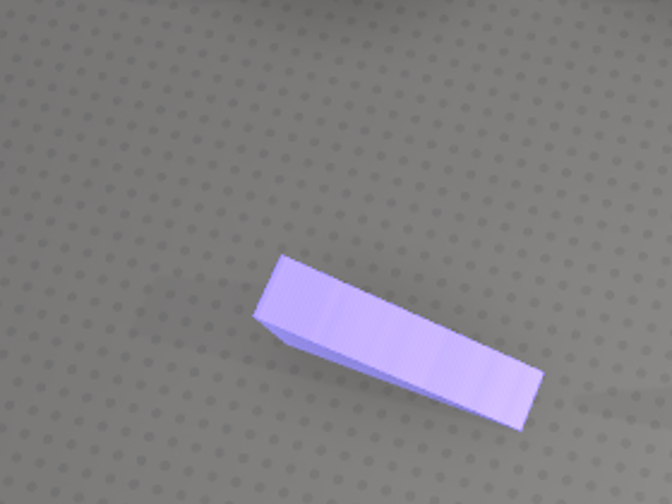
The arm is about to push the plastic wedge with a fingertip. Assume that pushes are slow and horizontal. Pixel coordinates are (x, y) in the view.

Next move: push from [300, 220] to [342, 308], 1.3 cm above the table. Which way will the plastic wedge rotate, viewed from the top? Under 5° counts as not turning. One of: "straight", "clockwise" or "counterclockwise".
counterclockwise
